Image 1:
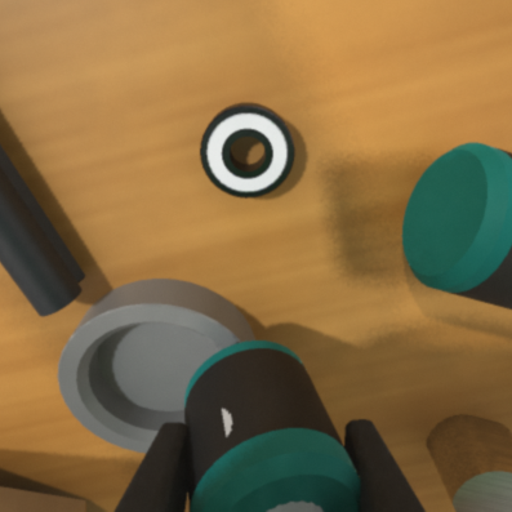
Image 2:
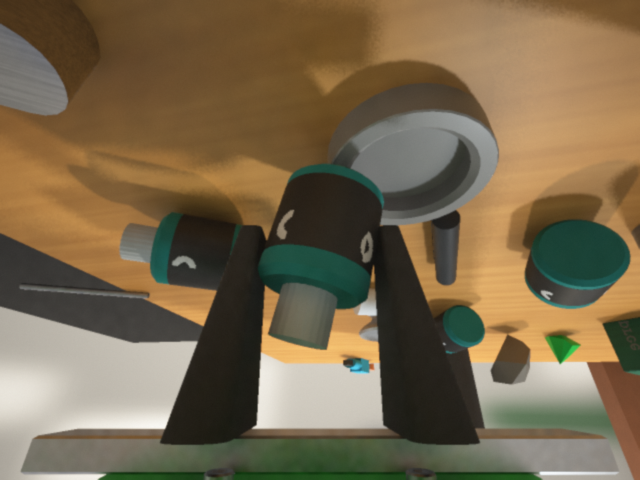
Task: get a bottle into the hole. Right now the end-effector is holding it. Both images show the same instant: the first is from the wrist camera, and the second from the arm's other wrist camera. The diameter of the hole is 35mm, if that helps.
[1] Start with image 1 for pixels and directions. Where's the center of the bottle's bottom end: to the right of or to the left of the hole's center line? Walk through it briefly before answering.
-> Leading end at (246, 388), hole at (158, 387)
Gap along the axis ≈ 3.0 mm
Pushed straight in, it lands at (246, 378)
Its miss has a component of 85.5 px to the right
Scale that way ≈ 4.14 px/mm
Offset = 85.5 / 4.14 = 20.7 mm
Answer: Right
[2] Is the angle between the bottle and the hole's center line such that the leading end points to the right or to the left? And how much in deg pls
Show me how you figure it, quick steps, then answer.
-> Leading end at (246, 388)
20 mm back along its center line: (267, 467)
If it were straight, that would be at (245, 476)
The difference has a component of 20.2 px to the right
At about 5.34 px/mm, that's 20.2 / 5.34 = 3.8 mm
Its rear end leans asin(3.8 / 20) = 11° that way, so its leading end points to the left
Answer: 11 deg left
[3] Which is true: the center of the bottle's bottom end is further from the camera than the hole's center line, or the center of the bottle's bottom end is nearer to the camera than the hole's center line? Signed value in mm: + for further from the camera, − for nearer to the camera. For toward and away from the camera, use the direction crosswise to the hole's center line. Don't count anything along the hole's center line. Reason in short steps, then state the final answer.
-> Image 1: leading end at (246, 388), hole at (158, 387)
Image 2: leading end at (335, 192), hole at (407, 181)
Let g be the gap along the axis, d the offset away from image 1's camera, and s the offset to the right in image 1
s ≈ 20.6 mm
In image 1 it looks -3.4 mm out along the axis: 0.75 g + 0.66 d - 0.09 s = -3.4
In image 2 it looks -1.3 mm out along the axis: 0.76 g - 0.55 d - 0.33 s = -1.3
Solving: g = 3.0 mm, d = -5.8 mm
Answer: -5.8
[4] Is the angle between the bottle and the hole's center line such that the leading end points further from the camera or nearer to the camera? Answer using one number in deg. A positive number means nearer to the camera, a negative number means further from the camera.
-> -7
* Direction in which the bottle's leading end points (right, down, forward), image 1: [-0.23, -0.28, 0.93]
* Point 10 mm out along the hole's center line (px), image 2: (412, 208)
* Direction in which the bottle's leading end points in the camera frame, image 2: [0.23, -0.87, 0.43]
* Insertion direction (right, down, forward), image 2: [0.02, -0.86, 0.51]
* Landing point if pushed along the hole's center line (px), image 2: (335, 184)
